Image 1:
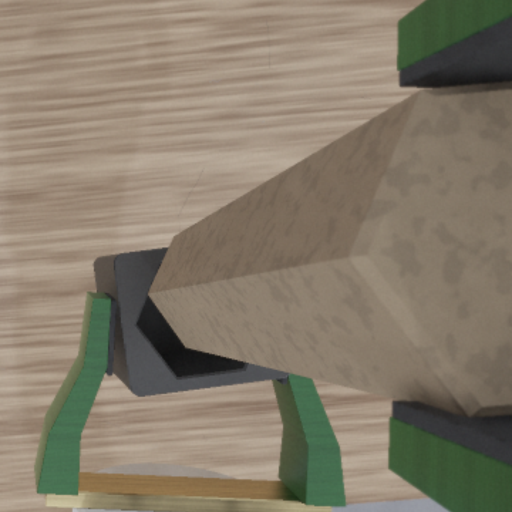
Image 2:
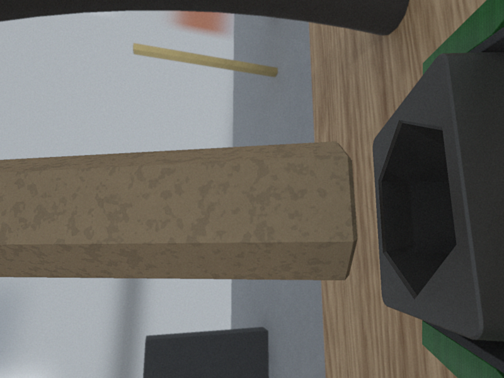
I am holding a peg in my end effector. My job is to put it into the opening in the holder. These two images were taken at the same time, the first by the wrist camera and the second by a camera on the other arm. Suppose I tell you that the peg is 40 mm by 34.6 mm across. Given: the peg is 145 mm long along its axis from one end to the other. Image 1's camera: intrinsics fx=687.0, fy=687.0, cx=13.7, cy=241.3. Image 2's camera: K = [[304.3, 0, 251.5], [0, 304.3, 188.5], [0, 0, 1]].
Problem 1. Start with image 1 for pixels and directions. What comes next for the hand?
Swing the peg's tail end 3° toward the bottom of the picture and 3° to the far side, pivoting on its tip. Roll it 3° counterclockwise, as seen from its tail end. Shift the peg 8.9 mm toward the bottom of the picture and 2.4 mm to the far side. Then push it straight in.
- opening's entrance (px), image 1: [202, 315]
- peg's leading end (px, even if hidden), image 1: [211, 288]
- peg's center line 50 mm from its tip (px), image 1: [261, 281]
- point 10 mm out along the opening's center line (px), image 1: [211, 317]
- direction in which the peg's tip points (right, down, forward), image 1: [0.04, 0.10, 0.99]
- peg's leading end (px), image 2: [344, 207]
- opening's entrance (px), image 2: [406, 203]
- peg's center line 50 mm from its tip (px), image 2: [177, 211]
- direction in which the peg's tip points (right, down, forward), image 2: [0.99, -0.03, -0.14]
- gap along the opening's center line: 13.2 mm
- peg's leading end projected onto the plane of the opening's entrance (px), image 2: [392, 208]
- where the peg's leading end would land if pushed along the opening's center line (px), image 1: [199, 287]
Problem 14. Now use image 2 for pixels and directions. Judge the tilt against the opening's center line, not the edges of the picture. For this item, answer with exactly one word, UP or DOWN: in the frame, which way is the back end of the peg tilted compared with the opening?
DOWN
